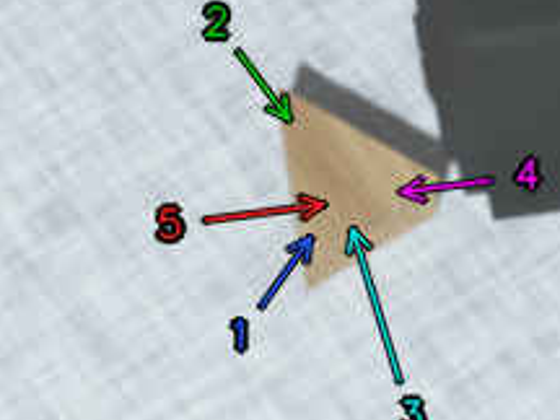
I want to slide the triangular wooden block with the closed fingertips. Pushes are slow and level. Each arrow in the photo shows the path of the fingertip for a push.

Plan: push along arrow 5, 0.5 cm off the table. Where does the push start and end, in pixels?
From (205, 220) to (322, 204)

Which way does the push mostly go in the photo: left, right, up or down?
right

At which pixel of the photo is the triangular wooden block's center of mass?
(340, 191)

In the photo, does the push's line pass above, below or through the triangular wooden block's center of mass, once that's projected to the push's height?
Through it

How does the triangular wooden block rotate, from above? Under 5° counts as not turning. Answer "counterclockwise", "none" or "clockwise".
none
